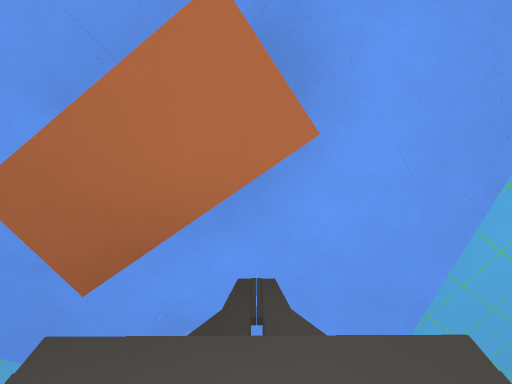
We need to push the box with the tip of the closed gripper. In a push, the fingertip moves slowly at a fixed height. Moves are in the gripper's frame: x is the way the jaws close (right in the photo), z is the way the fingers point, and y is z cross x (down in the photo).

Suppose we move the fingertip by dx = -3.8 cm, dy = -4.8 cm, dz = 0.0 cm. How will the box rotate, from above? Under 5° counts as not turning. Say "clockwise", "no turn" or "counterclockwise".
clockwise
